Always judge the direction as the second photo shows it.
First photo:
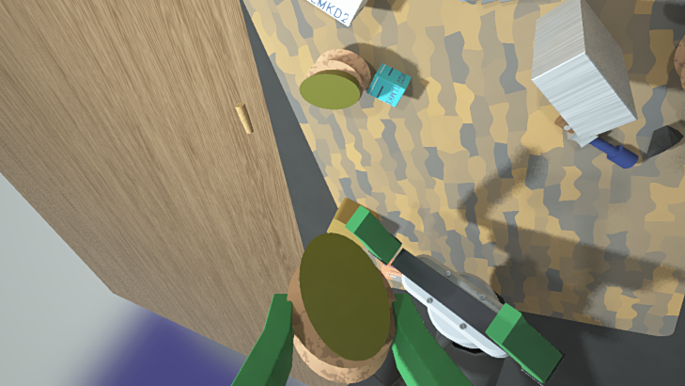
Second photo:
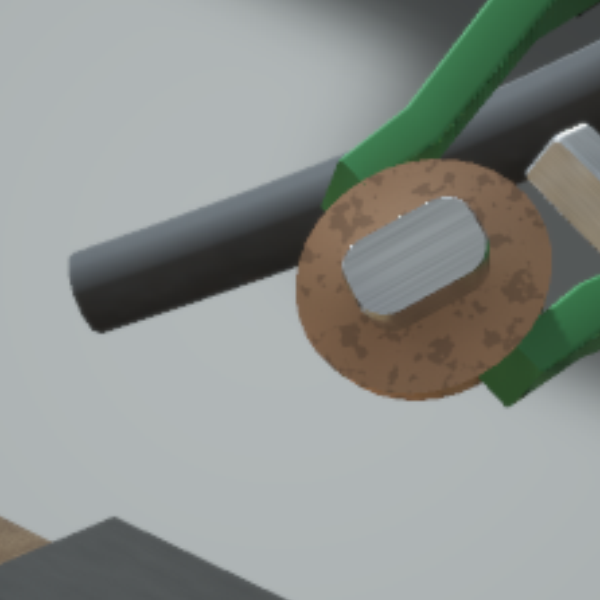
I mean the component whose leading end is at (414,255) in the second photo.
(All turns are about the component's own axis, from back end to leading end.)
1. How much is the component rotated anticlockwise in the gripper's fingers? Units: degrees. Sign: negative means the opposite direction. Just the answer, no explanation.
-13
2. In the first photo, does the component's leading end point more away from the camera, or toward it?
away
